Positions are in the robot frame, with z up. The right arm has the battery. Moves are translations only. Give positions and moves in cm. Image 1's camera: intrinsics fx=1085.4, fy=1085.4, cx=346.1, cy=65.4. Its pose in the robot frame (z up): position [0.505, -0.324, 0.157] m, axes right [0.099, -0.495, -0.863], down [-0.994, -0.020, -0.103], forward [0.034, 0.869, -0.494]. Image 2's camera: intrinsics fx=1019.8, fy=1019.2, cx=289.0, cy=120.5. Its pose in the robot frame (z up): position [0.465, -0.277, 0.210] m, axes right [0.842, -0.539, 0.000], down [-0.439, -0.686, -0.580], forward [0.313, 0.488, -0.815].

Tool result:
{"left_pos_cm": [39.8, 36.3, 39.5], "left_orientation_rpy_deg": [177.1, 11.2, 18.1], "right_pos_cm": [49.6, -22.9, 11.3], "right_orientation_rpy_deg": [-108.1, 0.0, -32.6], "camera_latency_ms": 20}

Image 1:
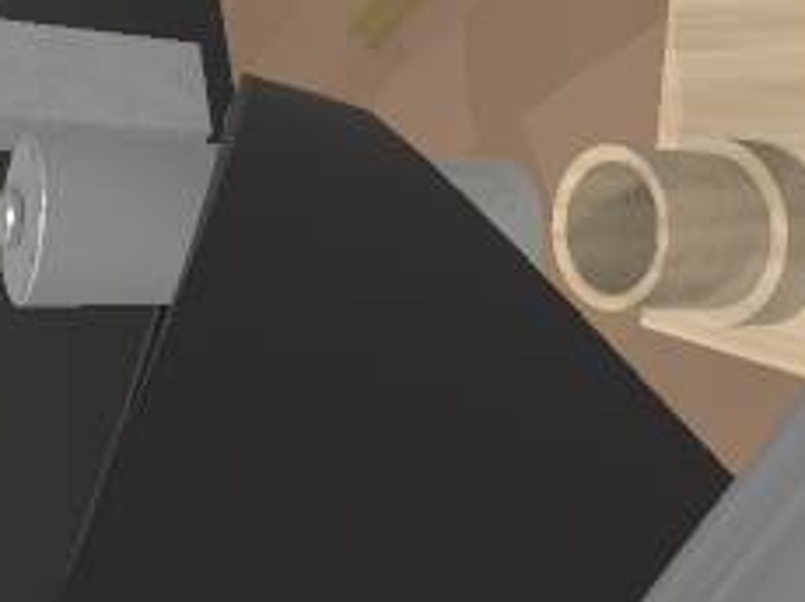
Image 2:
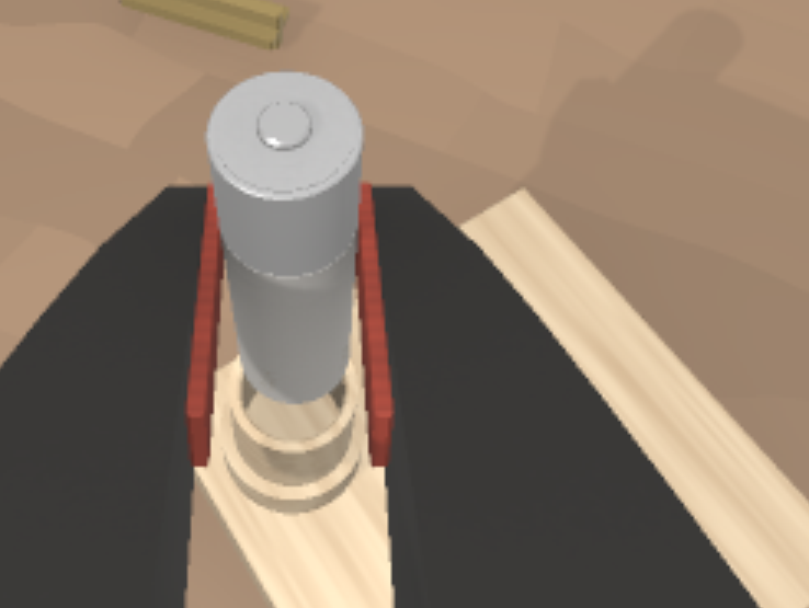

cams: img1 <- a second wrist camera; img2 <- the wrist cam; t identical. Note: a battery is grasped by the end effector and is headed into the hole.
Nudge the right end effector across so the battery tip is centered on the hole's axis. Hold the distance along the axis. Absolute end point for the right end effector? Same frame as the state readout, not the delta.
[49.6, -22.8, 11.3]

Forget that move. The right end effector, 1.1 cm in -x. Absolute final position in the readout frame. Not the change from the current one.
[48.5, -22.9, 11.3]
